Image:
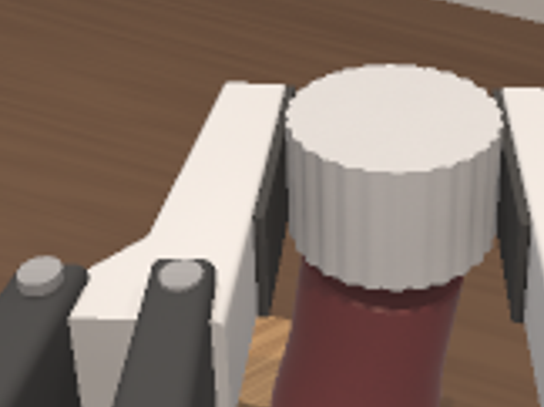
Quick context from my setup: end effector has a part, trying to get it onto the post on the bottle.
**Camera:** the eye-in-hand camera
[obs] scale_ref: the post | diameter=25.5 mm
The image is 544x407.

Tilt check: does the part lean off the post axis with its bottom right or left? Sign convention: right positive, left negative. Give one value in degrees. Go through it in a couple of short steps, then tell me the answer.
Bottom at [392, 220]
10 mm back along its center line: [393, 163]
If it were straight, that would be at [403, 164]
The difference has a component of 9.9 px left
At about 6.75 px/mm, that's 9.9 / 6.75 = 1.5 mm
Its back end leans asin(1.5 / 10) = 9° that way, so its bottom points right
Answer: +9
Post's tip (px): [384, 252]
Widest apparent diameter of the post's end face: 158 px
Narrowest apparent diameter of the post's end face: 101 px
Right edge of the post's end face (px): [462, 269]
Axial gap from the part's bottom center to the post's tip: 6.2 mm
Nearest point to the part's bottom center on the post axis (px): [390, 219]
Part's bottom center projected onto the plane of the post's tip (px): [385, 253]
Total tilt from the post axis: 8°
